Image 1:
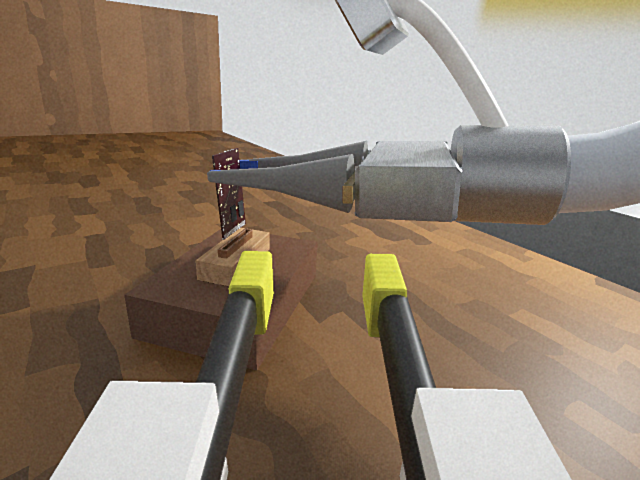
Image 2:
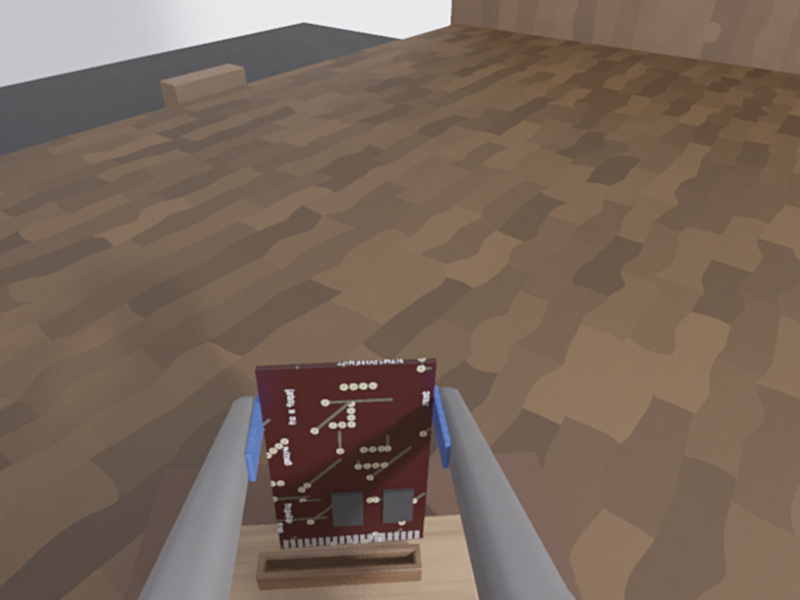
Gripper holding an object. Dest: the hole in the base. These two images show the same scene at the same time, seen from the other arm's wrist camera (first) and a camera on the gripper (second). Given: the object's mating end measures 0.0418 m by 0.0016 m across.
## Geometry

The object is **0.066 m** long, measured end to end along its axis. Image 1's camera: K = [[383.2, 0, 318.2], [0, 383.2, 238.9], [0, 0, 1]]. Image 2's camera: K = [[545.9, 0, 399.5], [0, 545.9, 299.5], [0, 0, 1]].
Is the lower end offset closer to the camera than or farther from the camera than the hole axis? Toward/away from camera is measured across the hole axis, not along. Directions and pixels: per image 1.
Farther
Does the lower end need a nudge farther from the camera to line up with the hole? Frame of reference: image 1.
No
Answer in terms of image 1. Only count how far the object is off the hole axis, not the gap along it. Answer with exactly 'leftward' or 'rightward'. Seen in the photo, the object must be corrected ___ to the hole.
rightward
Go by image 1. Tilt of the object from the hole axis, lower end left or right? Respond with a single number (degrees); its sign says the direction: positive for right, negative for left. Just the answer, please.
4
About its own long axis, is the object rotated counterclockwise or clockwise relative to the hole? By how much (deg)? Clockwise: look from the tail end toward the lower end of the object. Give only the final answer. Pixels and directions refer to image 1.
Counterclockwise, 2°
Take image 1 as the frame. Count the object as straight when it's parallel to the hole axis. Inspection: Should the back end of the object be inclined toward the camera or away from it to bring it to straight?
The back end should be inclined 4° toward the camera.
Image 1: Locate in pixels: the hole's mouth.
(236, 238)
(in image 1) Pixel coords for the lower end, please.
(234, 231)
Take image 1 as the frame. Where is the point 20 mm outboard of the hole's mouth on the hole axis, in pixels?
(235, 216)
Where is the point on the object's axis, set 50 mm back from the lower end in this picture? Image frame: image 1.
(228, 172)
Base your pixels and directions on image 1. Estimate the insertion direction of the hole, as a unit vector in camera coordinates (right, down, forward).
[-0.06, 0.92, 0.39]
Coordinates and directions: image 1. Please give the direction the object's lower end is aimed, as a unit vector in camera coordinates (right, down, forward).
[0.03, 0.94, 0.35]
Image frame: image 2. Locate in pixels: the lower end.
(352, 541)
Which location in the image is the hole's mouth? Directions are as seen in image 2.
(339, 560)
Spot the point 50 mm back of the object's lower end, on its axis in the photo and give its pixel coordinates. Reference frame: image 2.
(348, 416)
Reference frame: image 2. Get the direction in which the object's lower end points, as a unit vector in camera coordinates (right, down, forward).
[-0.03, 0.85, 0.52]
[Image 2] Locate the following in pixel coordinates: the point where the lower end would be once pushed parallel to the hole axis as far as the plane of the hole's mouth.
(353, 549)
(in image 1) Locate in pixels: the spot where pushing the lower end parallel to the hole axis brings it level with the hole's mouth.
(235, 236)
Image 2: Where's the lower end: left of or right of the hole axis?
Right
